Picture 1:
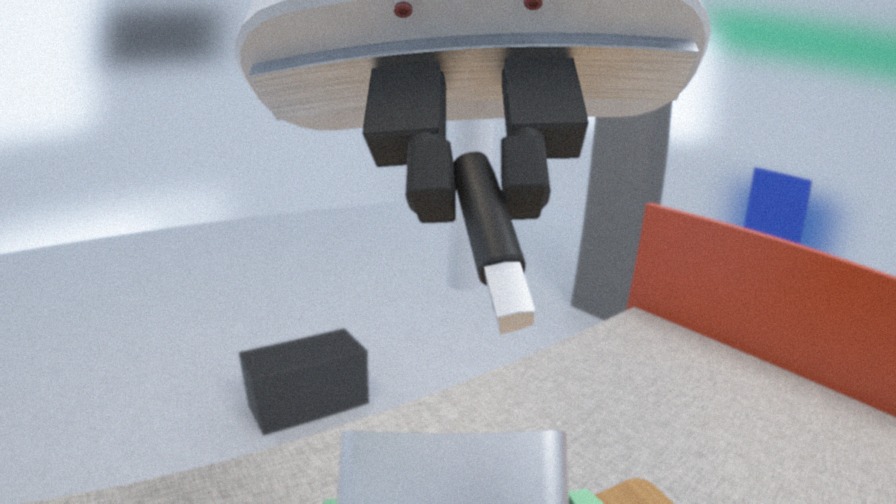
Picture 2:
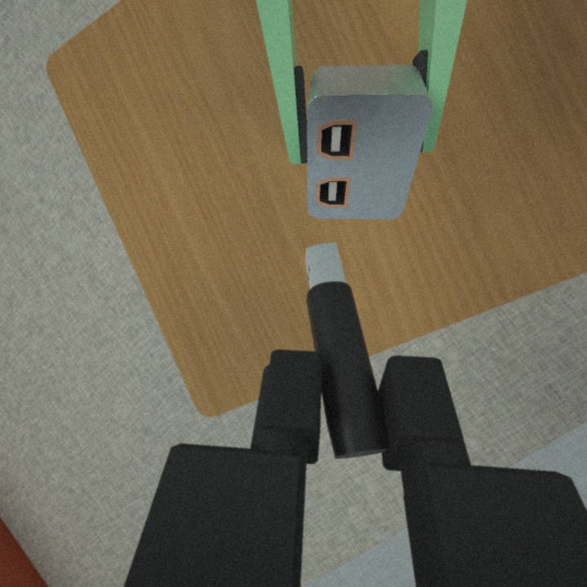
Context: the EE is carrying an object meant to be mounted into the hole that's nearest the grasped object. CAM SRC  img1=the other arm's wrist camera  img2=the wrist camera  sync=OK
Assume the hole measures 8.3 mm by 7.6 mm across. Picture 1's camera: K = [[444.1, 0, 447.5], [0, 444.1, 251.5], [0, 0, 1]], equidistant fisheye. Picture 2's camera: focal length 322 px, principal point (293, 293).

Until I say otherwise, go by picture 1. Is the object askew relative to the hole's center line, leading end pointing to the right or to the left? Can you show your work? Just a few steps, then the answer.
Leading end at (516, 322)
30 mm back along its center line: (484, 210)
If it were straight, that would be at (508, 200)
The difference has a component of 25.1 px to the left
At about 4.31 px/mm, that's 25.1 / 4.31 = 5.8 mm
Its rear end leans asin(5.8 / 30) = 11° that way, so its leading end points to the right
So: right
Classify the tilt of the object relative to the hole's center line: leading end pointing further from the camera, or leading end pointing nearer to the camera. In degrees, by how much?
nearer, 5°
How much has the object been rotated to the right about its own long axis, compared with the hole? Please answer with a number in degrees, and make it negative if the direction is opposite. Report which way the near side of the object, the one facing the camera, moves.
-3
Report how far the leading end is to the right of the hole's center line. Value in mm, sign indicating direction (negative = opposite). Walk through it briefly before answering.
Leading end at (516, 322), hole at (504, 451)
Gap along the axis ≈ 25.1 mm
Pushed straight in, it lands at (521, 451)
Its miss has a component of 17.4 px to the right
Scale that way ≈ 5.64 px/mm
Offset = 17.4 / 5.64 = 3.1 mm
So: 3.1
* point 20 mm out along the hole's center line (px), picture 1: (501, 347)
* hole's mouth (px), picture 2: (332, 193)
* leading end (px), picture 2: (319, 253)
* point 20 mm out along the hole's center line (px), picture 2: (332, 239)
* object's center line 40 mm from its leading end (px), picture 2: (354, 420)
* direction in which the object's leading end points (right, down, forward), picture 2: [-0.12, -0.84, 0.53]
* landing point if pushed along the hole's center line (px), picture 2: (322, 193)
